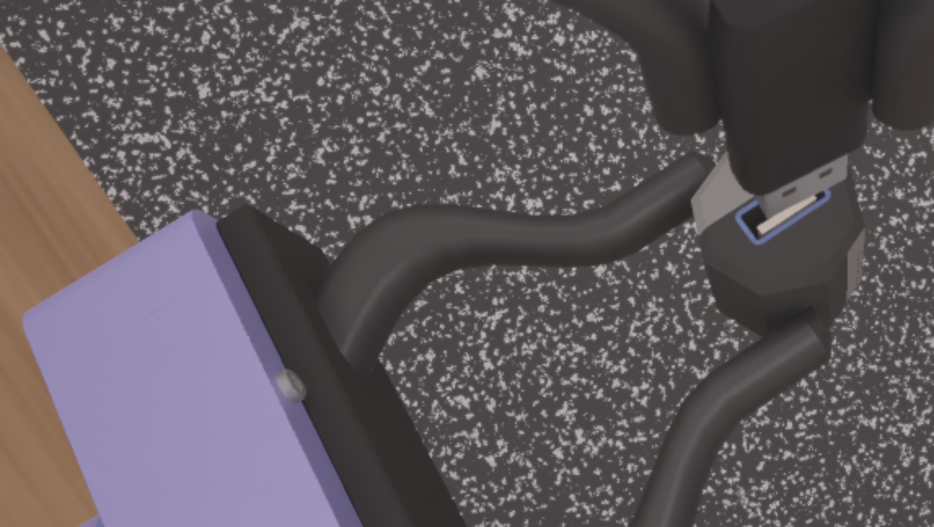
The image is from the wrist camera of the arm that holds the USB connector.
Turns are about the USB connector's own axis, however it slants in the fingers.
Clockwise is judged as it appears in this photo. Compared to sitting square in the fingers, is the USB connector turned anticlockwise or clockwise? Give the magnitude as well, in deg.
anticlockwise, 27.6 degrees
